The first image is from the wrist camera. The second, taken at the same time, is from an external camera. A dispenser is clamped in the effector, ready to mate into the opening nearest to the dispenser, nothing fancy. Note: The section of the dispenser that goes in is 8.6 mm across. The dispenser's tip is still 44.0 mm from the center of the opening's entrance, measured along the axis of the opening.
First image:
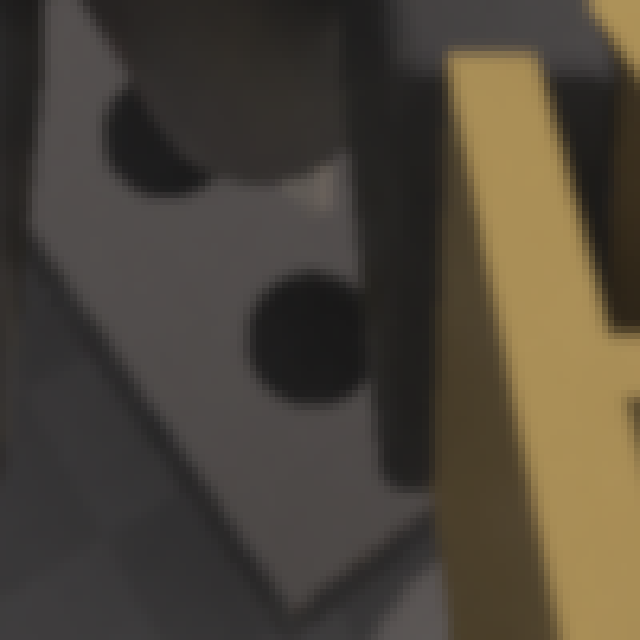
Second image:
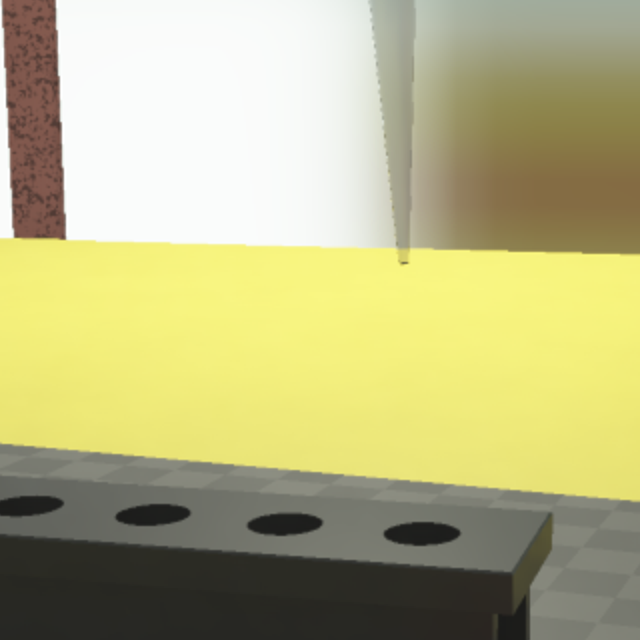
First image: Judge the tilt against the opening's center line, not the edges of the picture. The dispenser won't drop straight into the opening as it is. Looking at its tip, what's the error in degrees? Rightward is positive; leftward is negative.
+5°
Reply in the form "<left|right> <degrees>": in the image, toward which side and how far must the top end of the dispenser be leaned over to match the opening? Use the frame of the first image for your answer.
right 5
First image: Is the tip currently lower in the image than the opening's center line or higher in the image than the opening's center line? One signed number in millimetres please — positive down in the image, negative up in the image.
-3.9
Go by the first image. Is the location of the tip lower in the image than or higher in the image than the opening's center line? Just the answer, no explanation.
higher
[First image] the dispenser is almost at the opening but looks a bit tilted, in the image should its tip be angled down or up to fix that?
its tip should be angled down.
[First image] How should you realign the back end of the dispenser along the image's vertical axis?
Tilt it up
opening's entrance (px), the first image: (313, 338)
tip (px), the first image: (317, 204)
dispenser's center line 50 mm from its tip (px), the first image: (266, 80)
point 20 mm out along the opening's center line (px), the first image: (316, 303)
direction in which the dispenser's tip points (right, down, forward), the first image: [0.10, 0.30, 0.95]
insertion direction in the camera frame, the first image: [0.03, 0.34, 0.94]
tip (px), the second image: (403, 263)
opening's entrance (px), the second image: (422, 533)
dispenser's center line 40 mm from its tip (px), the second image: (392, 9)
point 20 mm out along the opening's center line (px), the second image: (421, 413)
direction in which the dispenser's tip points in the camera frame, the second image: [0.03, 0.97, 0.25]
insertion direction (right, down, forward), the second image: [0.00, 0.99, 0.17]
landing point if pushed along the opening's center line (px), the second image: (405, 528)
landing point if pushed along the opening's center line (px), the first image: (310, 296)
